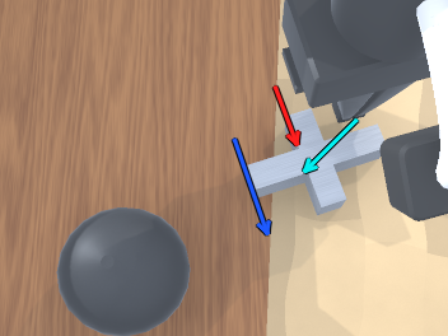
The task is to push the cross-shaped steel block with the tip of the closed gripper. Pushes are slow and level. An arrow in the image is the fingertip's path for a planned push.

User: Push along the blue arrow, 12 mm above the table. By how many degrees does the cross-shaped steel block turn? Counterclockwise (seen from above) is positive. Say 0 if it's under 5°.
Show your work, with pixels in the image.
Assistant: The push goes from (234, 140) to (267, 233).
In the image, it goes mostly down.
The center of mass is at (314, 162).
The push's line passes left of the center of mass.
Pushing down, left of the center of mass, turns it counterclockwise.
Answer: 47
